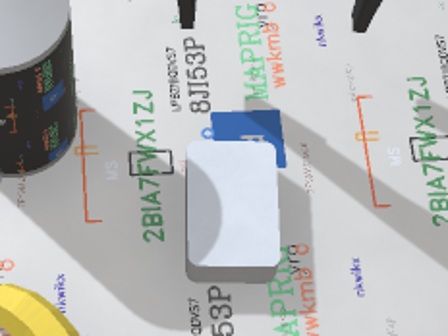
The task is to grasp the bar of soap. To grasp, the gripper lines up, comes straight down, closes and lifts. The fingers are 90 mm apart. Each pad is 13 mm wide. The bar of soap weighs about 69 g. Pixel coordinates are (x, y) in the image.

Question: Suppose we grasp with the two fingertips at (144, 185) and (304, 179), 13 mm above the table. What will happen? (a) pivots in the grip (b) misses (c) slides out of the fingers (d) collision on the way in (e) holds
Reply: e
